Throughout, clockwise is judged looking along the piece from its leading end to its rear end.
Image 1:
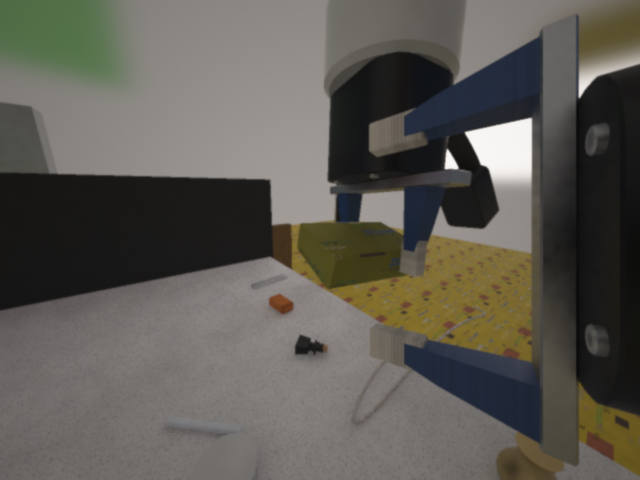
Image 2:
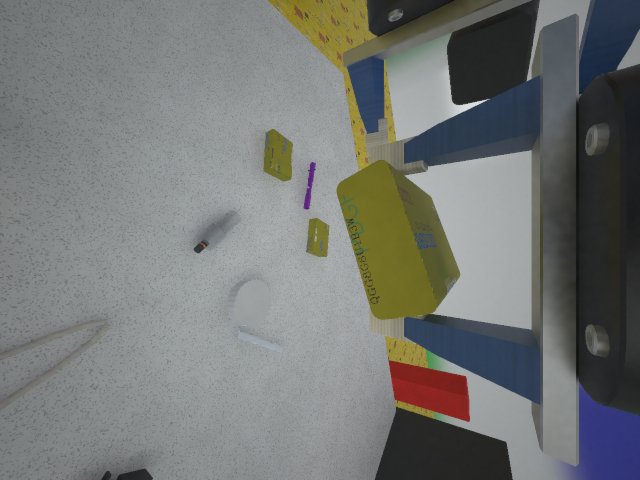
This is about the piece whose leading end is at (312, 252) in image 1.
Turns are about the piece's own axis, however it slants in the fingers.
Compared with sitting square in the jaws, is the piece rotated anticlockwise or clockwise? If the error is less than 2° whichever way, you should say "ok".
Clockwise
